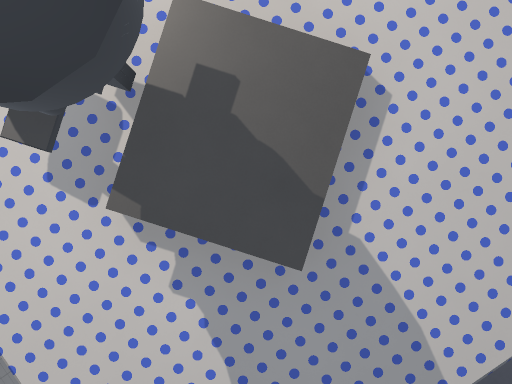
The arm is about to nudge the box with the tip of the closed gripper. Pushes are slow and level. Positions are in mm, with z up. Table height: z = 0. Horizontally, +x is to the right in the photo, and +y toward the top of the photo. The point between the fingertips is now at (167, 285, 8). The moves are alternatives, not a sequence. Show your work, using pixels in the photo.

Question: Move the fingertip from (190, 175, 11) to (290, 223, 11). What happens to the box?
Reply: Center of mass: (239, 134)
Path: (163, 292) to (357, 197)
Looking along the push, its line passes 55 mm right of the center of mass.
Pushing on the right turns it counterclockwise.
Answer: It slides, and turns counterclockwise by about 30° (seen from above).

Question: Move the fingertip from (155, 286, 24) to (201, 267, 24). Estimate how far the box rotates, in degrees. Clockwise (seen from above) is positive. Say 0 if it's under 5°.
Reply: Center of mass: (239, 134)
Path: (88, 69) to (182, 108)
The line of the push goes through the center of mass.
That leaves almost no lever to turn it.
Answer: 0

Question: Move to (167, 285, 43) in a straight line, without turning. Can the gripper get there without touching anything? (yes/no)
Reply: Path of the gripper's tip: (120, 78) to (104, 64)
Height above the table: 8 mm to 43 mm
Nothing is in the way.
Answer: yes

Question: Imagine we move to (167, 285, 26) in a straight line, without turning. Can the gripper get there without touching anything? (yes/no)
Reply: Path of the gripper's tip: (120, 78) to (112, 71)
Height above the table: 8 mm to 26 mm
Nothing is in the way.
Answer: yes

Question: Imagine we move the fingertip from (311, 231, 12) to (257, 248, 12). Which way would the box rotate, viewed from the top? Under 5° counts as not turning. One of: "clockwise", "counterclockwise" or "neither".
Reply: Center of mass: (239, 134)
Path: (399, 181) to (294, 148)
Looking along the push, its line passes 2 mm right of the center of mass.
That leaves almost no lever to turn it.
Answer: neither
